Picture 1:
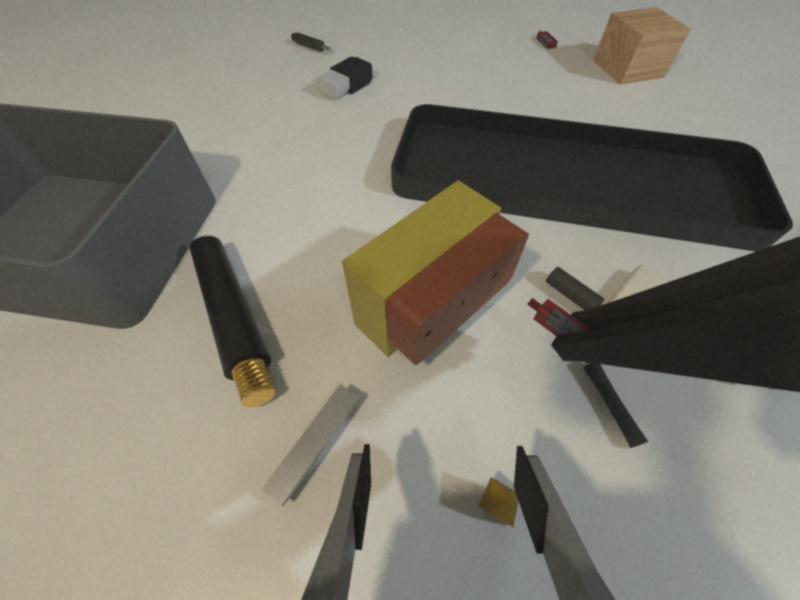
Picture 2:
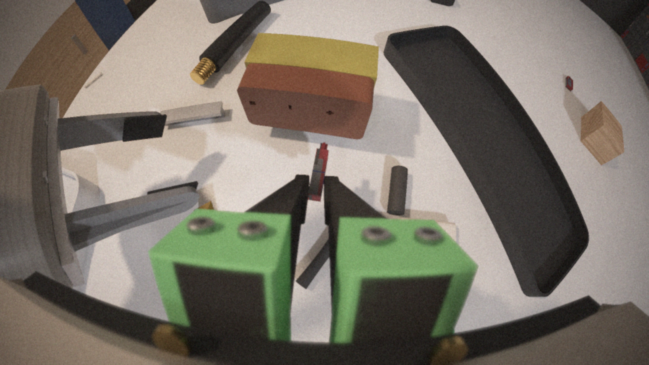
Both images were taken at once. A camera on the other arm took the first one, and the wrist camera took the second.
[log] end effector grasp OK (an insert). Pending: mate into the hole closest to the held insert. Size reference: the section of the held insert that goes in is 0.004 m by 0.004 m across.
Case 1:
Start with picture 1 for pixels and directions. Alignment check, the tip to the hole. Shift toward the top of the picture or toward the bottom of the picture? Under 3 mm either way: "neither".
neither
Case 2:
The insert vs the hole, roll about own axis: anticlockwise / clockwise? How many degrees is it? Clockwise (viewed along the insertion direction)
Hard to tell from this view: probably between 31 degrees clockwise and 12 degrees anticlockwise. I'd look again from closer, or from another side.
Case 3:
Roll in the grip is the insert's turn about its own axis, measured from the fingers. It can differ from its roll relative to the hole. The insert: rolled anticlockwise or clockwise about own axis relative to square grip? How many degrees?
Unclear from this view: probably between 15 degrees clockwise and 28 degrees anticlockwise. I'd look again from closer, or from another side.
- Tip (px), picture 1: (529, 301)
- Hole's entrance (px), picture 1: (494, 275)
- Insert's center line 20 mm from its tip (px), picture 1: (567, 328)
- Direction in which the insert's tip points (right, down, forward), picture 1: [-0.69, -0.61, 0.40]
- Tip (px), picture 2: (324, 143)
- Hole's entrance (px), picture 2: (329, 112)
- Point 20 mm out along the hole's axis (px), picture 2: (324, 143)
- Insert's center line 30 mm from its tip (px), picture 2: (314, 197)
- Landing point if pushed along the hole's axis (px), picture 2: (329, 112)
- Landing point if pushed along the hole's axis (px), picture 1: (494, 275)
